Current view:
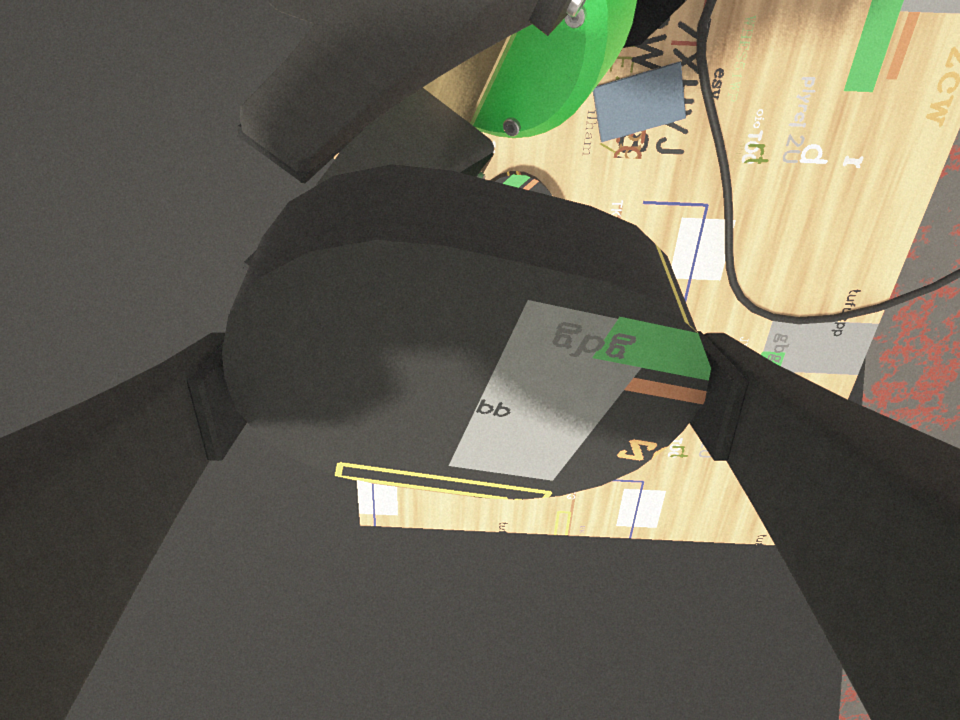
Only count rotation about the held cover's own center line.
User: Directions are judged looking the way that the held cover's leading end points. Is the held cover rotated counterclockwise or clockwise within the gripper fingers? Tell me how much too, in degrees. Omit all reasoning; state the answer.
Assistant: clockwise, 15°
